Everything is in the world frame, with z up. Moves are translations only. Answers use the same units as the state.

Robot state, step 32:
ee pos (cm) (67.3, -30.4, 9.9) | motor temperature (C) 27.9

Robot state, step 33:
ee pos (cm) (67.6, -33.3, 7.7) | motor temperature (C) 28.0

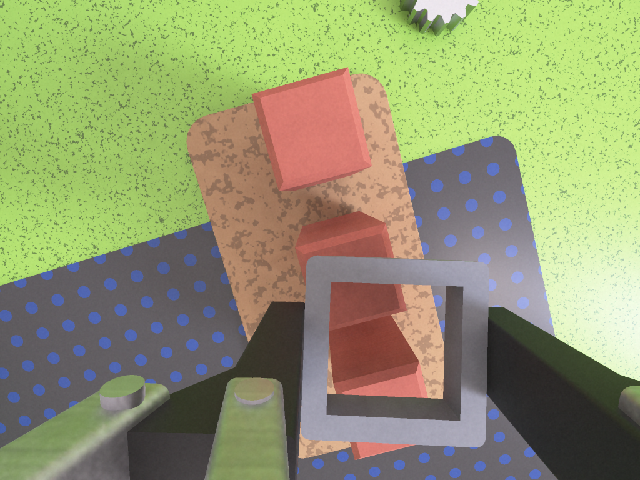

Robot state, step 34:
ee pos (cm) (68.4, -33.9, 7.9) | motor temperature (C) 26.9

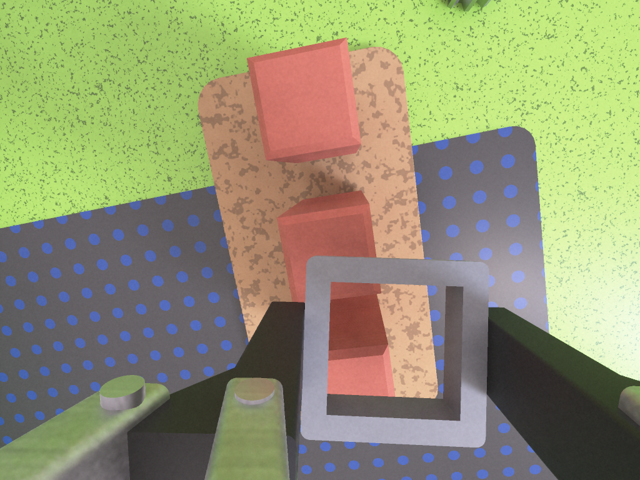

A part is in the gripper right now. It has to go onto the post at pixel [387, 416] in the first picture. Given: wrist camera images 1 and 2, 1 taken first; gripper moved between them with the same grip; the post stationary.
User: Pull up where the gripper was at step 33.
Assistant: (67.6, -33.3, 7.7)
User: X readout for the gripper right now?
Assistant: 68.4 cm
